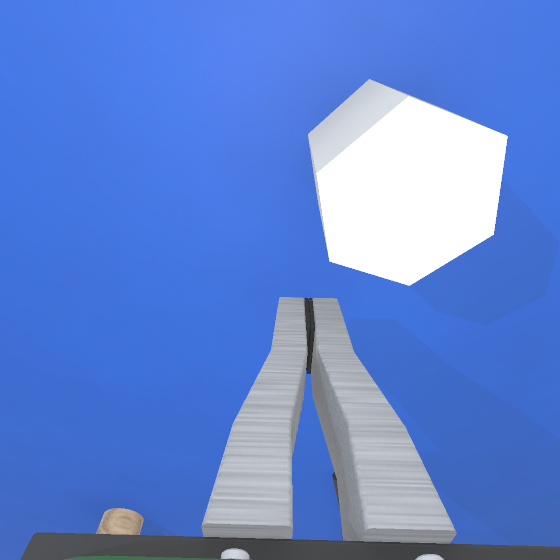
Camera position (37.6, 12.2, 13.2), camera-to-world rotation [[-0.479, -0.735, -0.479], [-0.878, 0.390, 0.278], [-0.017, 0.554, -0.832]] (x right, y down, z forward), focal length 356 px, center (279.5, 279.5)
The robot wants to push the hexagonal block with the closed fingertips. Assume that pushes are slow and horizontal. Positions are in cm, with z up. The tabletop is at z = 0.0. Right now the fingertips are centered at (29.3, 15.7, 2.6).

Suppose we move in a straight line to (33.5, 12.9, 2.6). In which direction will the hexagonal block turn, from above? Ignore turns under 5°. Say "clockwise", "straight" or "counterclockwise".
clockwise

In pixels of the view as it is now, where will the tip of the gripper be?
(330, 198)

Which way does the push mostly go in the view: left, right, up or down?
up

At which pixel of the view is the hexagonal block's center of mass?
(388, 177)

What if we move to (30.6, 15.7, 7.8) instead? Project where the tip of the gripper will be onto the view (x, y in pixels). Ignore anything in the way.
(292, 422)

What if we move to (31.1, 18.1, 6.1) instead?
(214, 384)

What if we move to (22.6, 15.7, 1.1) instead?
(362, 389)

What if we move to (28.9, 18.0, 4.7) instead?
(258, 389)

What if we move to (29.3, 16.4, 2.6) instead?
(290, 328)
